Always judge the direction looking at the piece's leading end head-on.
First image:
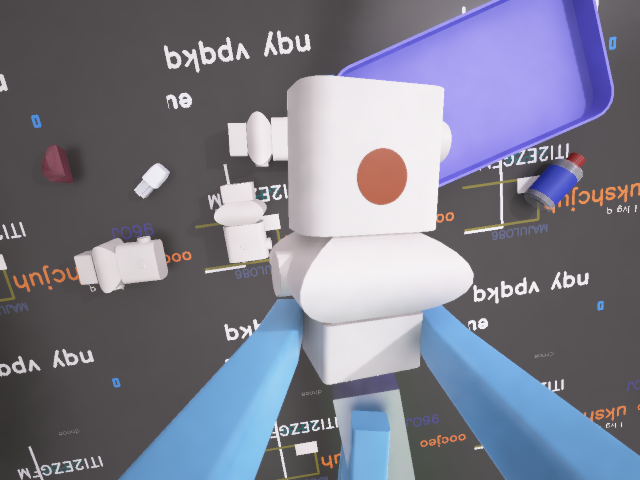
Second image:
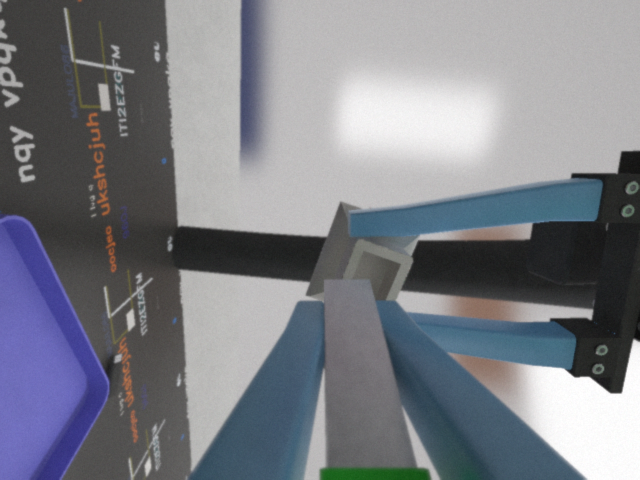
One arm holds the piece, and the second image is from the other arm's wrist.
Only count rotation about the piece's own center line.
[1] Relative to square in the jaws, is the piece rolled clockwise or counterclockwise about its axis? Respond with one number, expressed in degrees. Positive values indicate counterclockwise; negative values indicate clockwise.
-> -20
